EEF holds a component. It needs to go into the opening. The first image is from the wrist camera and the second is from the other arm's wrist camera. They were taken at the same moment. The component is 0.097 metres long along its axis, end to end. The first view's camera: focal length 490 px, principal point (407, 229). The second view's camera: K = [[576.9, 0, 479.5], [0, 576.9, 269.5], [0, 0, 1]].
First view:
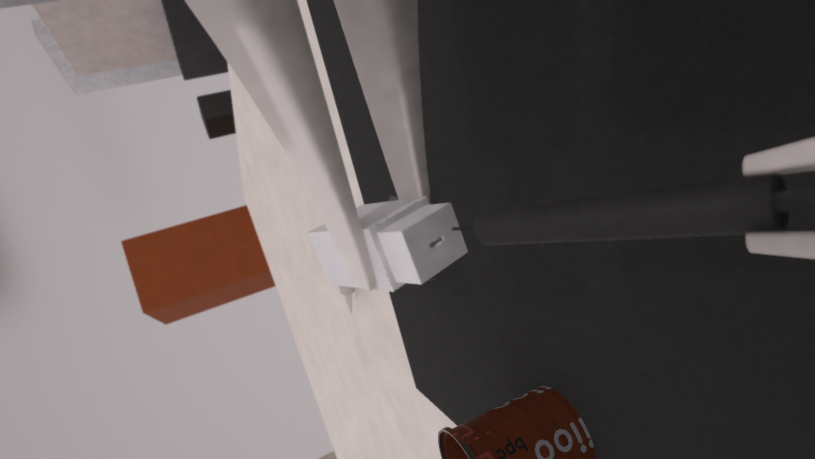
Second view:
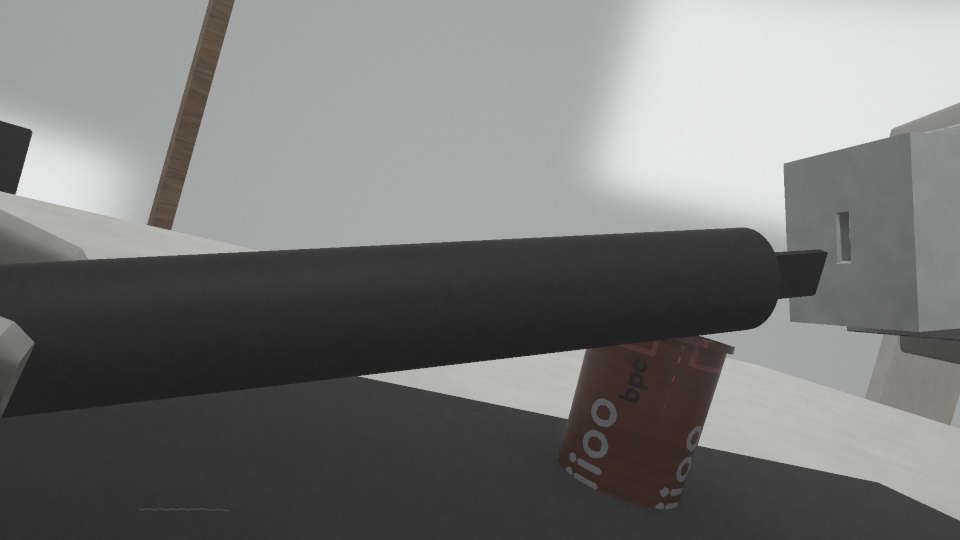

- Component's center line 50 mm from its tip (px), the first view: (756, 204)
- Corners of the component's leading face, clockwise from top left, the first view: (451, 227), (464, 227), (464, 230), (451, 230)
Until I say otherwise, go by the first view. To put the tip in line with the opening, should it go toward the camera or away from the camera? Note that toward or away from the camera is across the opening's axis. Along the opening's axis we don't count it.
Toward
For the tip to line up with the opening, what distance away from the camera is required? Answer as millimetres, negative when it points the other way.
-2
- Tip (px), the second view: (818, 272)
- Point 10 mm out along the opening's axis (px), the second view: (743, 239)
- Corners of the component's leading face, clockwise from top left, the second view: (821, 249), (828, 251), (815, 295), (808, 292)
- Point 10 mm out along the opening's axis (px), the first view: (472, 241)
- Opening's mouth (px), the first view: (436, 242)
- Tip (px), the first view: (458, 228)
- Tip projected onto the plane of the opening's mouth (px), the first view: (442, 229)
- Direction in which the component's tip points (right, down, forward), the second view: [0.95, -0.06, 0.31]
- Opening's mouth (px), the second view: (843, 237)
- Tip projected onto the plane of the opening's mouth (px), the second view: (862, 270)
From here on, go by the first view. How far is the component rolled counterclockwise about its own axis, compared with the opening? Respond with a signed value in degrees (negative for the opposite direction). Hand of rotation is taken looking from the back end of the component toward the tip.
-23.3
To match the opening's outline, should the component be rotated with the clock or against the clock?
against
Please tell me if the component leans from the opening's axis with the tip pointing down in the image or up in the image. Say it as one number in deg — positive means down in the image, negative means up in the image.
1.5
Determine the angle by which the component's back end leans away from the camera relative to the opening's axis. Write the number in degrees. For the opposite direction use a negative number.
1.3
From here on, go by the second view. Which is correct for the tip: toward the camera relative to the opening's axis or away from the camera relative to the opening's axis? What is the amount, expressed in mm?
Toward, 2 mm
